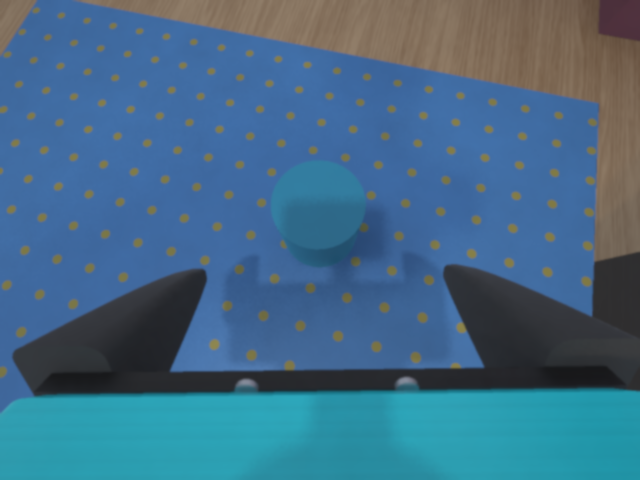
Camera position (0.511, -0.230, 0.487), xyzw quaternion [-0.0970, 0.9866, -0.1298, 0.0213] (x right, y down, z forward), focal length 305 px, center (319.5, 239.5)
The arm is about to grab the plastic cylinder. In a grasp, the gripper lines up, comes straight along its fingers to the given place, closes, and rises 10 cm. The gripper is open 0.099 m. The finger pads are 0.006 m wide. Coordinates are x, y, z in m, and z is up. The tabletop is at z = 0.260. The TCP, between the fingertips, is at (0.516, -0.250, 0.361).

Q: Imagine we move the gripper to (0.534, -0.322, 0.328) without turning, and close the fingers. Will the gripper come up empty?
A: Yes.

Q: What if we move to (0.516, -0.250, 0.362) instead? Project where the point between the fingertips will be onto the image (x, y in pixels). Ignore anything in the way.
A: (324, 272)

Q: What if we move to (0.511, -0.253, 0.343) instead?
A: (335, 273)

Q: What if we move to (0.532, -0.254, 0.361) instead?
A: (288, 255)

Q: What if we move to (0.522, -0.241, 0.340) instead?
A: (308, 293)
